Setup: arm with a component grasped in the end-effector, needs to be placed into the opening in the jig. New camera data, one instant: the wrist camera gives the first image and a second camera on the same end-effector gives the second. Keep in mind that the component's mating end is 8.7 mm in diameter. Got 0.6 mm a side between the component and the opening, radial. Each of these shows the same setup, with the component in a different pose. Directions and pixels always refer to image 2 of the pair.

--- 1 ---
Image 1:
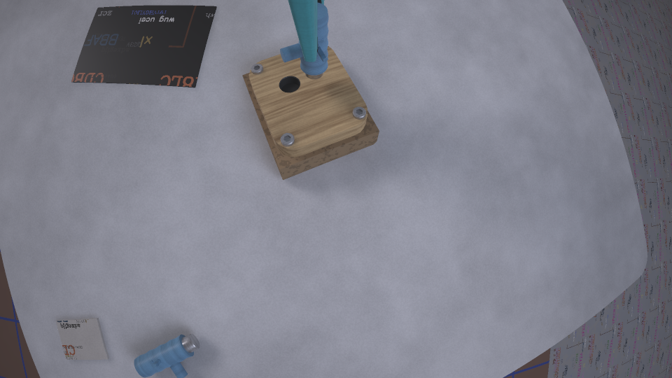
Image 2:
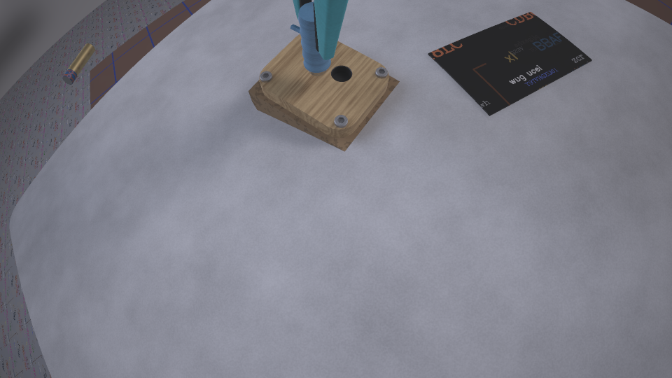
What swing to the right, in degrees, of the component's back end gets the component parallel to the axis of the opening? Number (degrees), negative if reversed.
0
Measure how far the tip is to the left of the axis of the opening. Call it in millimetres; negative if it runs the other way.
12
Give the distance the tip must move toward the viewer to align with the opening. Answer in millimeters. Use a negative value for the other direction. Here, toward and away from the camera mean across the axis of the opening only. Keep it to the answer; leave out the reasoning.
-5
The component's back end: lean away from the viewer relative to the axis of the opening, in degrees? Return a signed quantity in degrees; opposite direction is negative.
-1

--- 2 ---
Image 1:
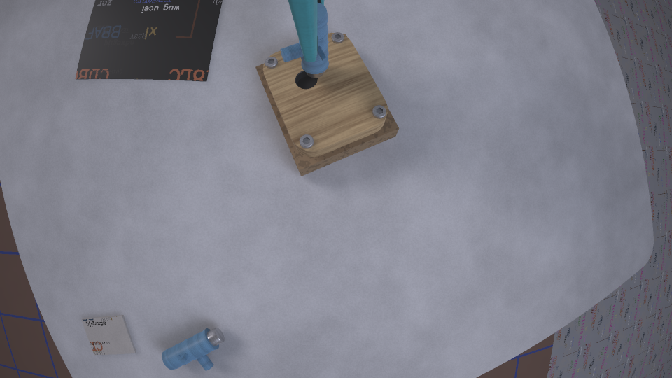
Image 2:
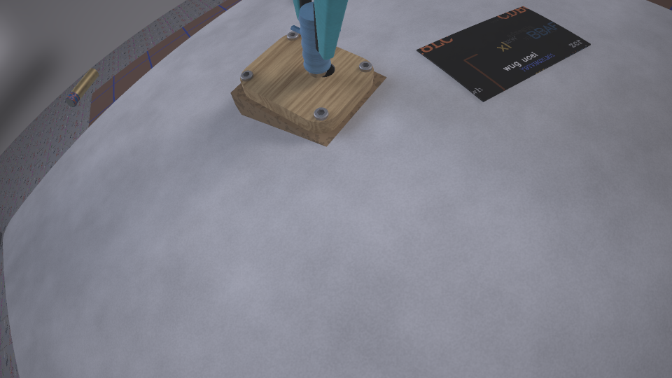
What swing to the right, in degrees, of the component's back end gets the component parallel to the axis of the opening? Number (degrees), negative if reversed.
-2
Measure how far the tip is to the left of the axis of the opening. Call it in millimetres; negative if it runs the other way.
3
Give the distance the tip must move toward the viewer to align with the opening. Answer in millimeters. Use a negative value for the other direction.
-4
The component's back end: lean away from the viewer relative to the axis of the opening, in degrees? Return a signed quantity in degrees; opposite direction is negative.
-7

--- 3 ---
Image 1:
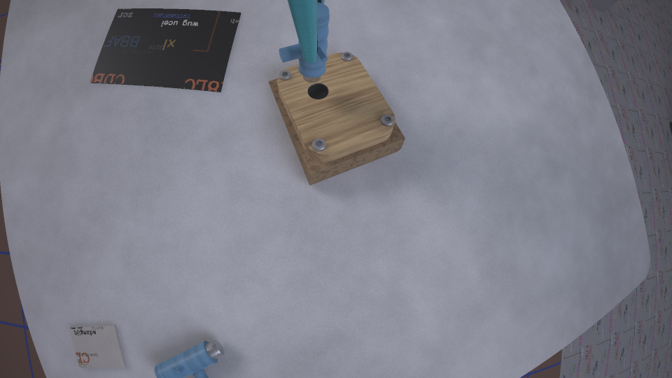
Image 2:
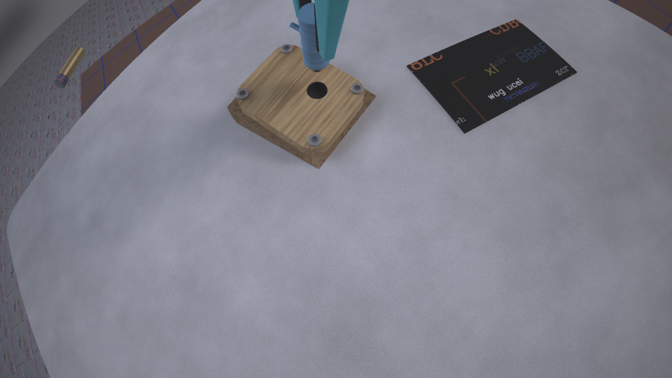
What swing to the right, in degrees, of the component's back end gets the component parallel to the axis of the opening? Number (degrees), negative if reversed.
0
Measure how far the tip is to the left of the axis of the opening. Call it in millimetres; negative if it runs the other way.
-1
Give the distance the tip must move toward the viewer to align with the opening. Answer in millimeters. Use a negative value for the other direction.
4
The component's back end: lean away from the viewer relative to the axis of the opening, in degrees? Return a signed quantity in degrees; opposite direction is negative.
-4

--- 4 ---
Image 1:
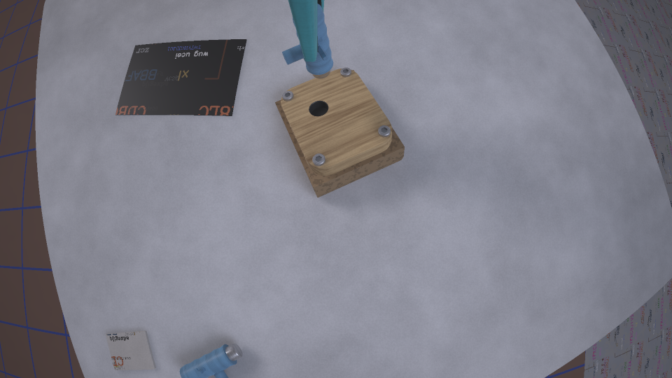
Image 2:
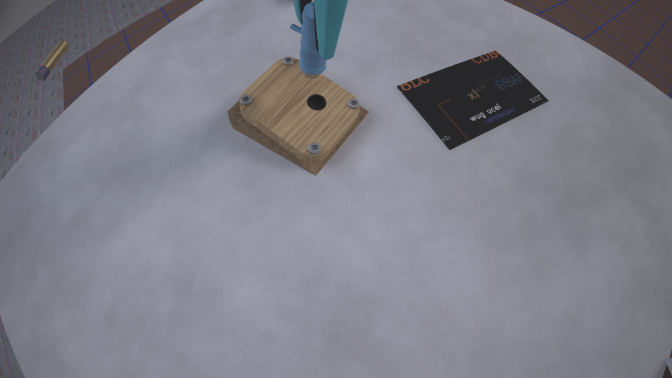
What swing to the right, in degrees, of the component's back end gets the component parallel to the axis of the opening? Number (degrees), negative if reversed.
2
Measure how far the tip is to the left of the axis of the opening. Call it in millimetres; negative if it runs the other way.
5
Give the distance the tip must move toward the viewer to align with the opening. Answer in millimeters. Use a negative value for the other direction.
-3
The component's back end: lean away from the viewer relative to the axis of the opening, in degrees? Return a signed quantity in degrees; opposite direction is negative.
2

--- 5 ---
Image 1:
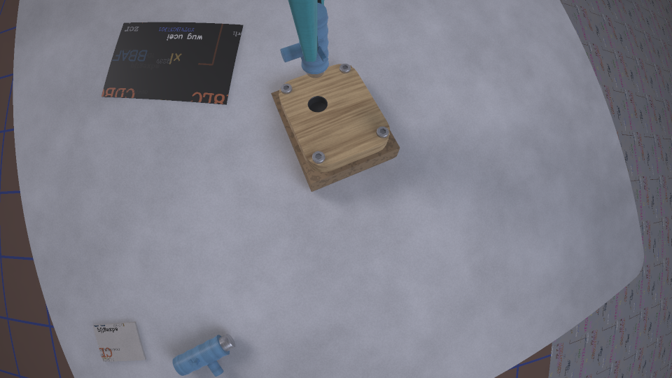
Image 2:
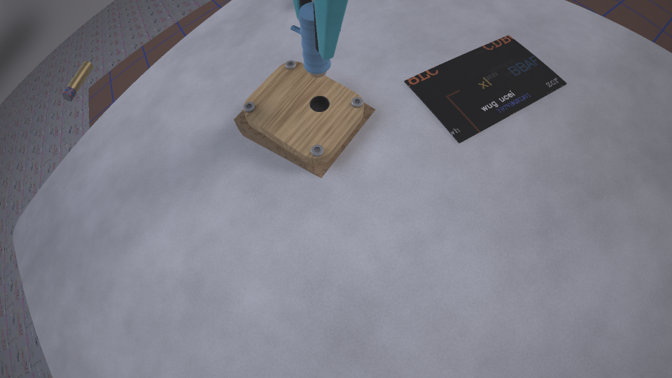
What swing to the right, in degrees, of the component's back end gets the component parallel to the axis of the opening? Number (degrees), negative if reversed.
0
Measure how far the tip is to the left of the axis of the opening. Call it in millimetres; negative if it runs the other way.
0
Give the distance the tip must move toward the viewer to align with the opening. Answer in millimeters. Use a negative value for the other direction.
0
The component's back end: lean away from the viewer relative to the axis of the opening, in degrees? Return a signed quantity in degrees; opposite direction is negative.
0

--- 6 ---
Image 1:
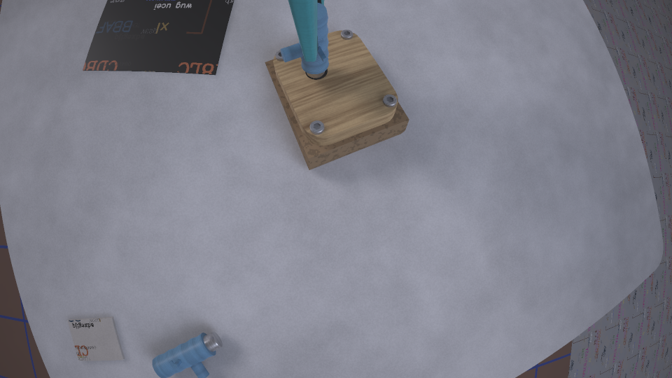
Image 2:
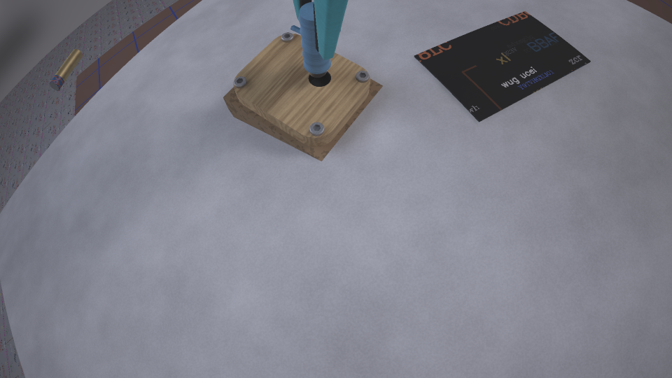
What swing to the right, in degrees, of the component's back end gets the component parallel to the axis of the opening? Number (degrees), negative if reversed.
0
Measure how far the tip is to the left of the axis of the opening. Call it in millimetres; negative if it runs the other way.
1
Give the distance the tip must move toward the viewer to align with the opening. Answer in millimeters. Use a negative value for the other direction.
2
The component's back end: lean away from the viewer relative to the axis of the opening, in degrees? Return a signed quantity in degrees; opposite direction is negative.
0
